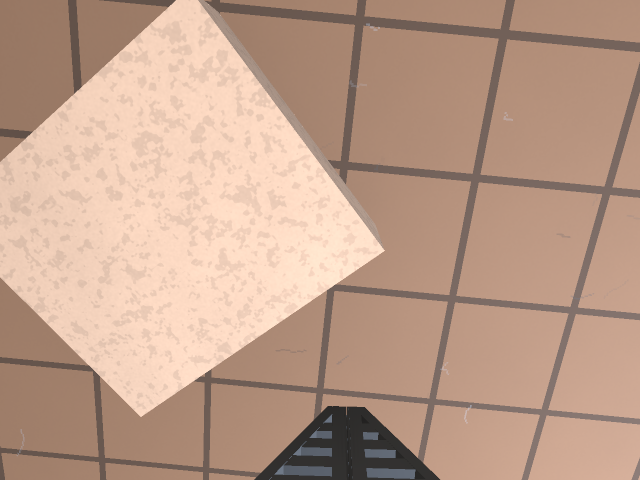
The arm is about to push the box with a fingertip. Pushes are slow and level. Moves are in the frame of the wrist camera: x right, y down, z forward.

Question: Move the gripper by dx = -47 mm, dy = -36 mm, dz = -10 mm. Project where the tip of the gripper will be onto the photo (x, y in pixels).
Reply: (173, 295)

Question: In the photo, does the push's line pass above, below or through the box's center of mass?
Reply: Below it

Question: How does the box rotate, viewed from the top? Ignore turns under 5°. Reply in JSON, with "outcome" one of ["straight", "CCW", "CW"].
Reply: {"outcome": "CW"}
